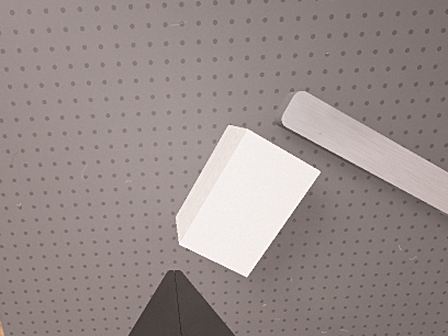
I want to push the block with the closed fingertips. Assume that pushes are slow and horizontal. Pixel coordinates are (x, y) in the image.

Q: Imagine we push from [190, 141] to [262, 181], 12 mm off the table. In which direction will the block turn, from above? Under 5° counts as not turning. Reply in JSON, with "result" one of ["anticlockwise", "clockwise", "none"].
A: {"result": "clockwise"}
